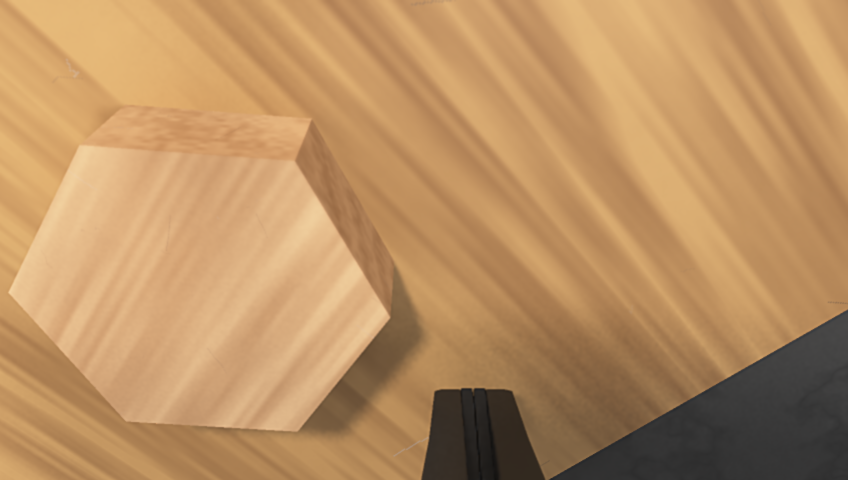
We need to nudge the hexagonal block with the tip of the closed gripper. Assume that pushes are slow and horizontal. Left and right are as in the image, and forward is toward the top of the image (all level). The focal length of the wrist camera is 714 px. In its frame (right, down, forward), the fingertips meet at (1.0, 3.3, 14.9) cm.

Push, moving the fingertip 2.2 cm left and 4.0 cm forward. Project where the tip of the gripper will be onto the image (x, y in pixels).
(355, 230)

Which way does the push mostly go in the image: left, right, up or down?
up

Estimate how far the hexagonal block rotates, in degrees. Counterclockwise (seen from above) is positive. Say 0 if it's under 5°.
28
